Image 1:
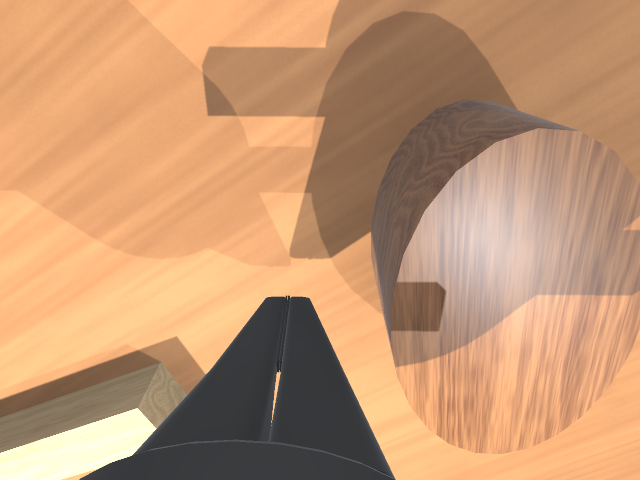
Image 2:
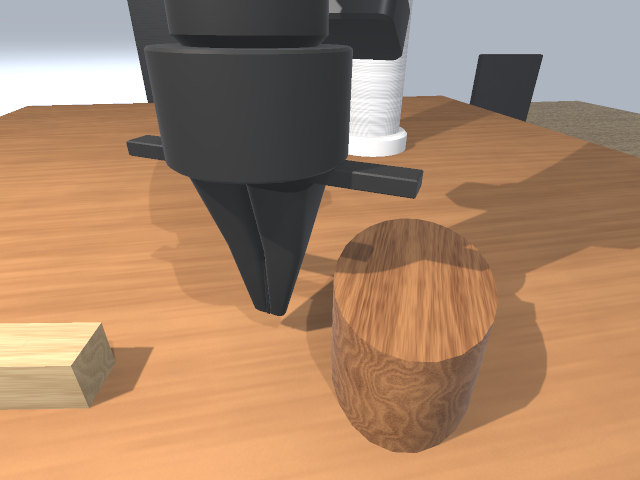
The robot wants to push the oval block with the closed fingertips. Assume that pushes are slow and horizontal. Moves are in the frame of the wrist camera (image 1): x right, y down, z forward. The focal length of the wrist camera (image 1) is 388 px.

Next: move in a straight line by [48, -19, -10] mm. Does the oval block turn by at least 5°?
Yes

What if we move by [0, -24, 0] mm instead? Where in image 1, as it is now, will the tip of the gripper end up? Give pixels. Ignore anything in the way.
[288, 226]

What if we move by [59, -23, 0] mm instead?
[473, 228]

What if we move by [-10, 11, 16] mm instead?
[263, 323]
